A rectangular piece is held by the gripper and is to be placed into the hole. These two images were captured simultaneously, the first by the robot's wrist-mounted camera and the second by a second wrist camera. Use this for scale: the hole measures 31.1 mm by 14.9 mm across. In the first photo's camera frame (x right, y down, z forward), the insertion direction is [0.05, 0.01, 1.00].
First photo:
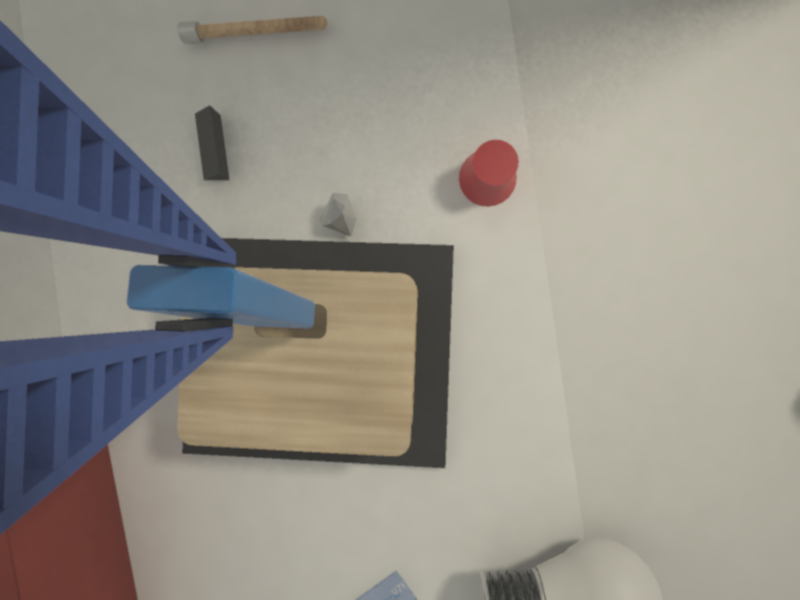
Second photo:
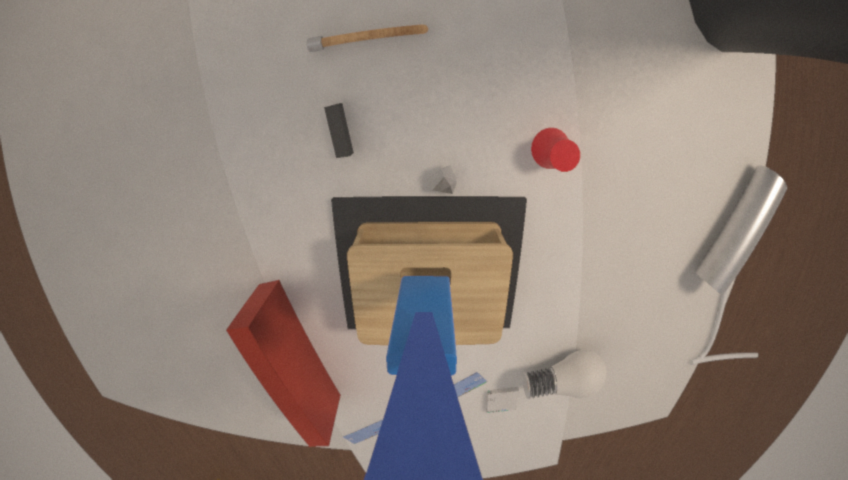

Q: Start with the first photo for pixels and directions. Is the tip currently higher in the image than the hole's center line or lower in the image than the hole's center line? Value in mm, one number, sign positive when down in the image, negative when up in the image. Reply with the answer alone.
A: -3
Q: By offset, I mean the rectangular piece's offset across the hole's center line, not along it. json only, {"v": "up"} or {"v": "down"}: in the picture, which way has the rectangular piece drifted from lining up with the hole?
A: {"v": "up"}
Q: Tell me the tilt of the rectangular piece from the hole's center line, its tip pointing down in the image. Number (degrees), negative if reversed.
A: +6
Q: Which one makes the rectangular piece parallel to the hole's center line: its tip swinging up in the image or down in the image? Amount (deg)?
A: up, 6 deg
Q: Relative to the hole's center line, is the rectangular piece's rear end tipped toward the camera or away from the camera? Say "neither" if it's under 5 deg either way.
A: neither
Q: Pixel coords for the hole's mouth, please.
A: [290, 320]
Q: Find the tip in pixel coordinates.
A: [280, 313]
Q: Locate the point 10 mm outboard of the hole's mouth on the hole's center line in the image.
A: [283, 321]
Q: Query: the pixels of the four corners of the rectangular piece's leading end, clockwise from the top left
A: [249, 299], [313, 302], [312, 326], [247, 324]
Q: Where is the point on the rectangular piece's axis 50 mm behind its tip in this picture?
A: [224, 299]
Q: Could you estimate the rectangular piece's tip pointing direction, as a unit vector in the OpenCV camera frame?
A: [0.07, 0.11, 0.99]
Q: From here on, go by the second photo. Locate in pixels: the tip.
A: [425, 284]
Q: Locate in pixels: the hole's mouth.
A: [425, 278]
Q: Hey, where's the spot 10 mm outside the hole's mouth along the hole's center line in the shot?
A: [425, 286]
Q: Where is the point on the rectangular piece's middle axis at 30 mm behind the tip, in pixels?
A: [424, 310]
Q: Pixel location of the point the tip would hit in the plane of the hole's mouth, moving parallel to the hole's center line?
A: [425, 273]
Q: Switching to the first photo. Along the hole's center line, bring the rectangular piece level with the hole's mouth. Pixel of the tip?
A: [290, 312]
